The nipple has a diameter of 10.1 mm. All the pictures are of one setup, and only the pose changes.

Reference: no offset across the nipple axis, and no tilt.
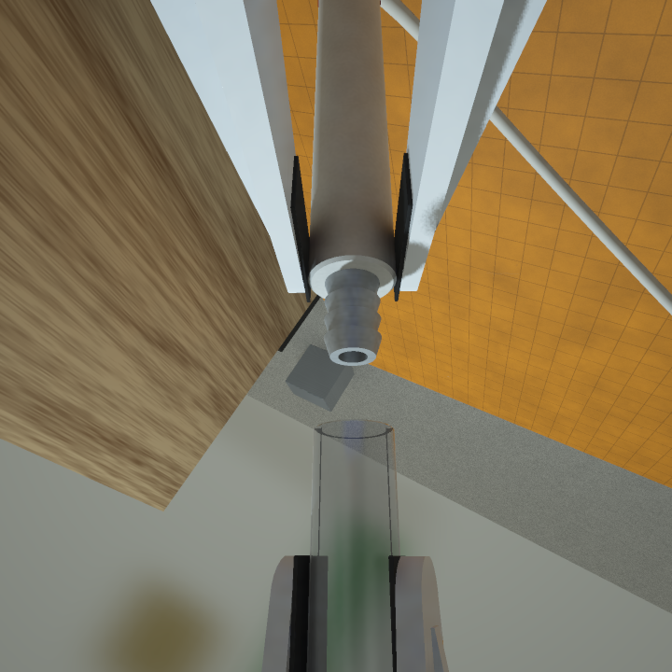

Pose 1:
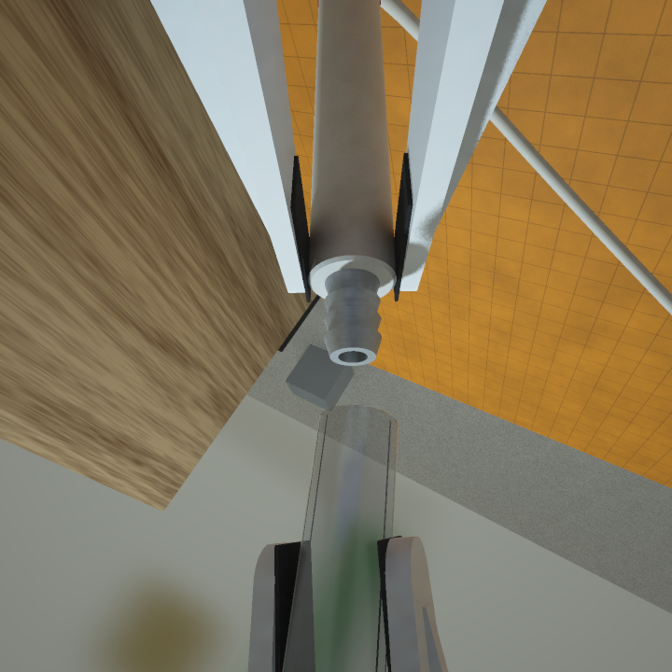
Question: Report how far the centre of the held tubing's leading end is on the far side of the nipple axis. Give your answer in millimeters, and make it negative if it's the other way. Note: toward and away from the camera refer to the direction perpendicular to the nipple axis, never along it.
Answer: 1
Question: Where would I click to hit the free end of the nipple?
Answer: x=352, y=357
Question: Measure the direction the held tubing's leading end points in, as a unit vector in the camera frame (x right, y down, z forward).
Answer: [0.12, -0.83, 0.54]
